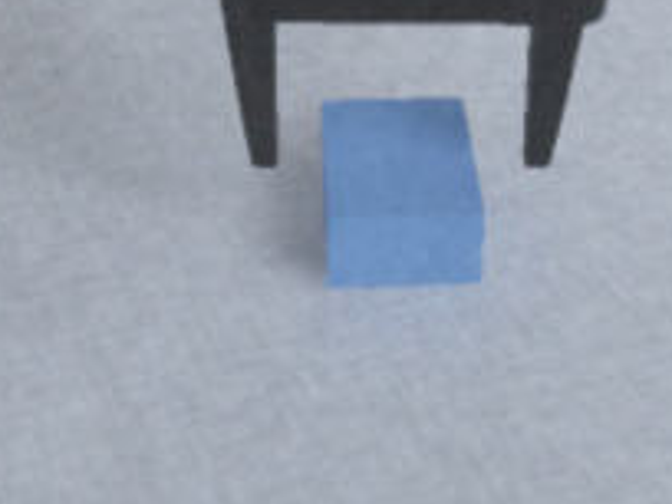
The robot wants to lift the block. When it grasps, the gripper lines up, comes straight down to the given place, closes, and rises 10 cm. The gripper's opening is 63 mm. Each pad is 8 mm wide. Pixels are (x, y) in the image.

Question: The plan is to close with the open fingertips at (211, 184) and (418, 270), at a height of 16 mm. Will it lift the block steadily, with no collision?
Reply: No.
